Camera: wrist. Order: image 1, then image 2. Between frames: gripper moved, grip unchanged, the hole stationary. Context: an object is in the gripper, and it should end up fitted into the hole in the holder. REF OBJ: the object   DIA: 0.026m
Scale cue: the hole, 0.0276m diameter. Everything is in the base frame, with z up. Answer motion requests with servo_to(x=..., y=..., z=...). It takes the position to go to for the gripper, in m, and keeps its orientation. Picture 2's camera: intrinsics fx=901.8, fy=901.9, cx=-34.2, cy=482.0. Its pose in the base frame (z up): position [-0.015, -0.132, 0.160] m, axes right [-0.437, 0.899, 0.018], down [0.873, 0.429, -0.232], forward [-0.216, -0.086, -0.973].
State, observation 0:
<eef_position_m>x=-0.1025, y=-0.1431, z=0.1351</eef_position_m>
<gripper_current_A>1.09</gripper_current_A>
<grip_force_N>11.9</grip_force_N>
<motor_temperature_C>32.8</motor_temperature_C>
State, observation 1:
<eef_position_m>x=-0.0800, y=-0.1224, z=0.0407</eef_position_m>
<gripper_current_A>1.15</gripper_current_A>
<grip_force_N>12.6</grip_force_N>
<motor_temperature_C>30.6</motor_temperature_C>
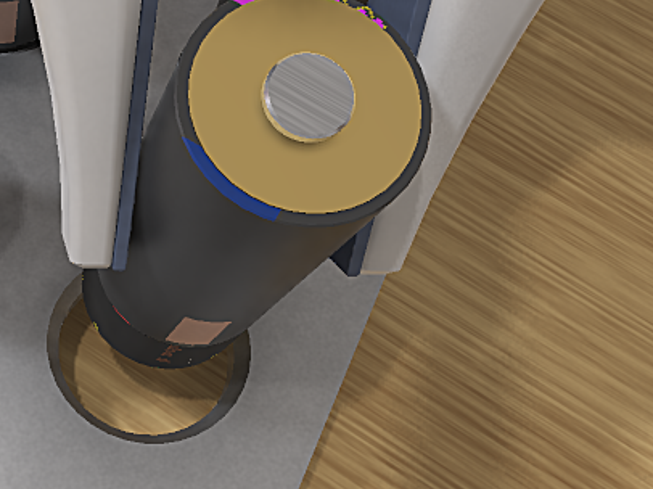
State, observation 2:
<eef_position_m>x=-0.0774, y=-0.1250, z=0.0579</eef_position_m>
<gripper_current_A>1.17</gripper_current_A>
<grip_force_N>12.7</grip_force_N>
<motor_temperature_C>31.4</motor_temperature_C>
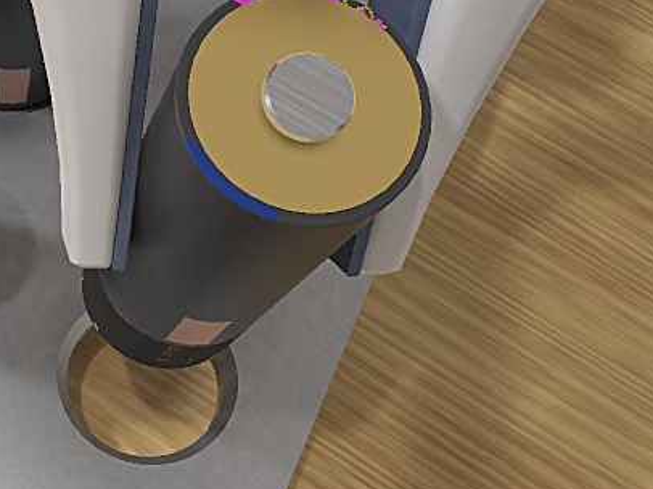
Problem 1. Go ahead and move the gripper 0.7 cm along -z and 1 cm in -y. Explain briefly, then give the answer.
Now at x=-0.0774, y=-0.1250, z=0.0579
Move by x=0.0000, y=-0.0100, z=-0.0070
x: -0.0774 + 0.0000 = -0.0774
y: -0.1250 - 0.0100 = -0.1350
z: 0.0579 - 0.0070 = 0.0509
Answer: servo_to(x=-0.0774, y=-0.1350, z=0.0509)
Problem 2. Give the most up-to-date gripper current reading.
1.17 A
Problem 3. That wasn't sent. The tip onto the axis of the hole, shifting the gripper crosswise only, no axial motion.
servo_to(x=-0.0716, y=-0.1208, z=0.0579)
